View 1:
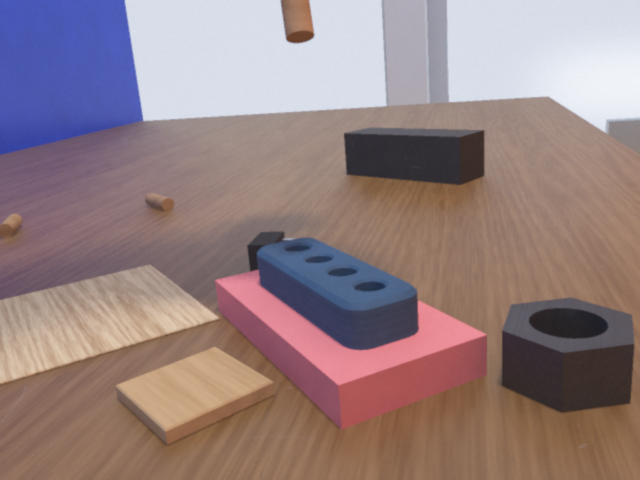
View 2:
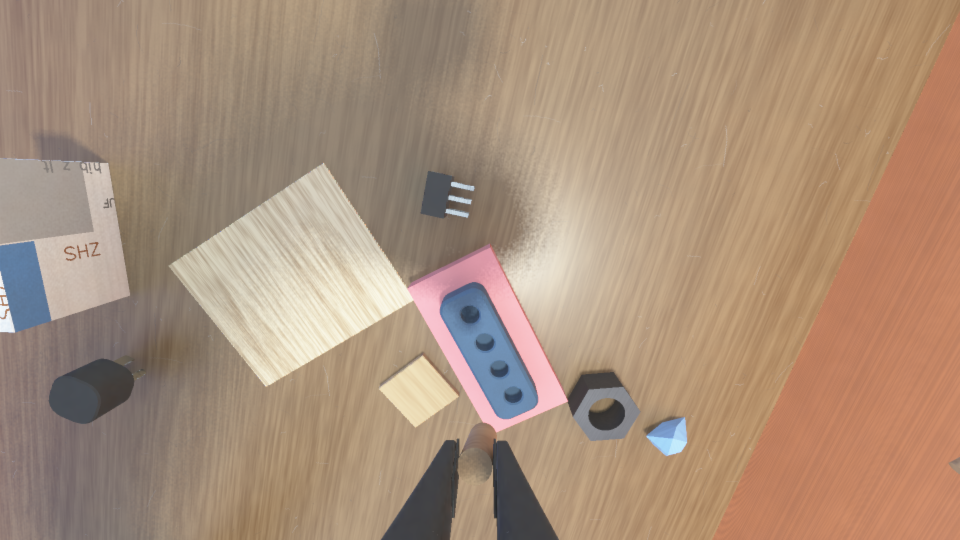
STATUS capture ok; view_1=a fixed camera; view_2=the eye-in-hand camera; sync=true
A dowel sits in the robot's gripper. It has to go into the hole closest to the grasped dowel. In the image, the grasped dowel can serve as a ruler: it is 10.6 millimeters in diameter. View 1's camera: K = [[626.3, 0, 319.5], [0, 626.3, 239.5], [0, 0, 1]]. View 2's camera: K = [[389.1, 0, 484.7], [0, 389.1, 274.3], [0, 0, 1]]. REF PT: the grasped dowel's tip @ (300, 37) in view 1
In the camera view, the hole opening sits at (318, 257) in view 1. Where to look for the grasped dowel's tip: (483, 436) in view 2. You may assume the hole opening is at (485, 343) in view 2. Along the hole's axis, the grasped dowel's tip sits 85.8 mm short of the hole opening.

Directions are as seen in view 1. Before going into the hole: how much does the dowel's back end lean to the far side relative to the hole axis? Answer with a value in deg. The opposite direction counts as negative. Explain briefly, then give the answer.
If it were straight, the dowel would be seen about 92° from end-on
It's seen about 114° from end-on
Its back end leans 114 - 92 = 22° to the far side, so its tip points to the near side
So: 22
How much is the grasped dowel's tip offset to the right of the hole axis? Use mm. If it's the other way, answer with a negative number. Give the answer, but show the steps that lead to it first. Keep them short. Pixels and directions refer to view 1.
Tip at (300, 37), hole at (318, 257)
Gap along the axis ≈ 85.8 mm
Pushed straight in, it lands at (318, 258)
Its miss has a component of 0.2 px left
Scale that way ≈ 2.46 px/mm
Offset = 0.2 / 2.46 = 0.1 mm
So: -0.1
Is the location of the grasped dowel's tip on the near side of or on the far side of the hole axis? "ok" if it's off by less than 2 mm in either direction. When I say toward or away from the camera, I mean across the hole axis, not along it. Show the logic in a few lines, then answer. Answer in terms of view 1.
View 1: tip at (300, 37), hole at (318, 257)
View 2: tip at (483, 436), hole at (485, 343)
Let g be the gap along the axis, d the offset away from view 1's camera, and s the offset to the right in view 1
s ≈ -0.1 mm
In view 1 it looks 81.2 mm out along the axis: 0.95 g + 0.31 d = 81.2
In view 2 it looks 35.6 mm out along the axis: 0.4 g - 0.92 d - 0.03 s = 35.6
Solving: g = 85.9 mm, d = -1.3 mm
So: ok
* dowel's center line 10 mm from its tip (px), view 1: (296, 11)
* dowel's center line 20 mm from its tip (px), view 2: (478, 452)
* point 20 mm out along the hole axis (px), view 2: (484, 357)
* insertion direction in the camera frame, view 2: [0.01, -0.24, 0.97]
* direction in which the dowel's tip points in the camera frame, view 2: [0.07, 0.15, 0.99]
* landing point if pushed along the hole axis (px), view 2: (484, 345)
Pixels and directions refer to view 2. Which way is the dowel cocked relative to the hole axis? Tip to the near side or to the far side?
far side
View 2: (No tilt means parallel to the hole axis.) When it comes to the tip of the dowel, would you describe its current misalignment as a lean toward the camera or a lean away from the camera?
Away
